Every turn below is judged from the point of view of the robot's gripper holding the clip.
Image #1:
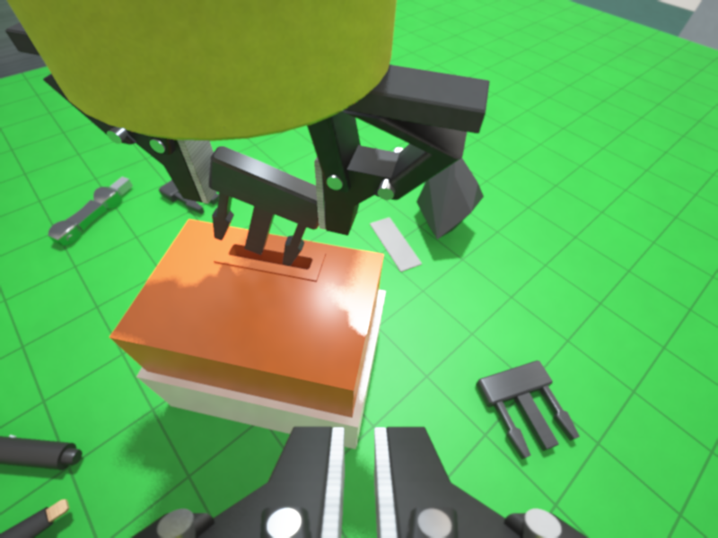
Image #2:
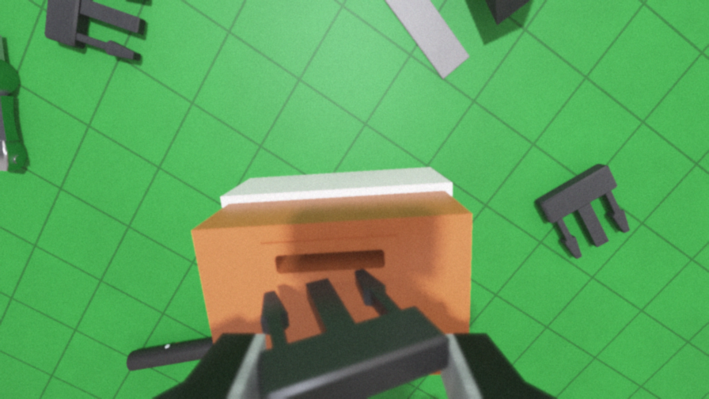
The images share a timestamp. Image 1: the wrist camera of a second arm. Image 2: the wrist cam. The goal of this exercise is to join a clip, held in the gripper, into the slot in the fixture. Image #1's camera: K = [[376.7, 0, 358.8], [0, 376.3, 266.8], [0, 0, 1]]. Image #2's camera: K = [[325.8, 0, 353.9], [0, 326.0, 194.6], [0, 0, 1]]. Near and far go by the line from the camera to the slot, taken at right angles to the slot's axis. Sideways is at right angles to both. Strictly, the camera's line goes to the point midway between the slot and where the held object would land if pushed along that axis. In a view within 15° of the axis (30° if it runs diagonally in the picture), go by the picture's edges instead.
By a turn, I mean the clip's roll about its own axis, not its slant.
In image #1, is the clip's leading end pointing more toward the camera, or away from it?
Away
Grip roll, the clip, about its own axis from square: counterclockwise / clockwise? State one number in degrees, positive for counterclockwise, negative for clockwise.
+5.4
